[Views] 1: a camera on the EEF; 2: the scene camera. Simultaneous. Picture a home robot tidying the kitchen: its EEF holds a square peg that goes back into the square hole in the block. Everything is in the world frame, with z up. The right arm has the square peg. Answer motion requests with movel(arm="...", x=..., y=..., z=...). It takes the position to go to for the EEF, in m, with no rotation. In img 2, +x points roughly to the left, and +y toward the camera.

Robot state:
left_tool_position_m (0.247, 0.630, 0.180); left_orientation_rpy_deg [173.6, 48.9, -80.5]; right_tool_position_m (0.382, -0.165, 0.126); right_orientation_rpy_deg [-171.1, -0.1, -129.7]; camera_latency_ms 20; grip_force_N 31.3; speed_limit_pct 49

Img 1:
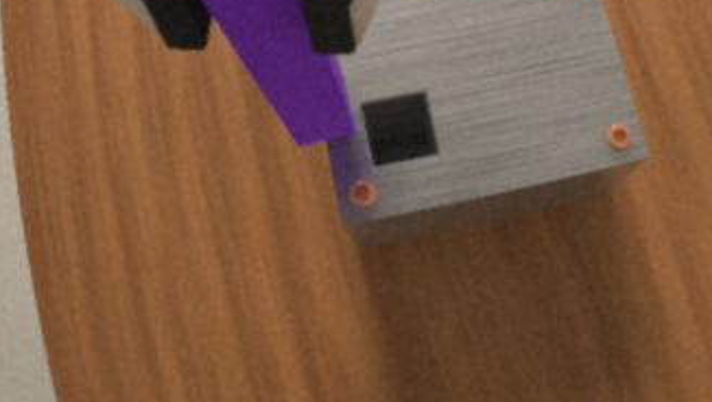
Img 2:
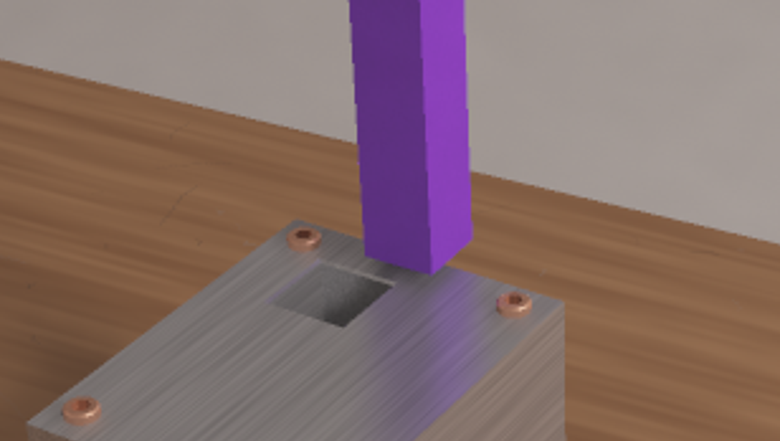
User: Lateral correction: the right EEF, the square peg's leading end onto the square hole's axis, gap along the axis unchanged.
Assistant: movel(arm="right", x=0.394, y=-0.154, z=0.126)
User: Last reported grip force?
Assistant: 31.3 N
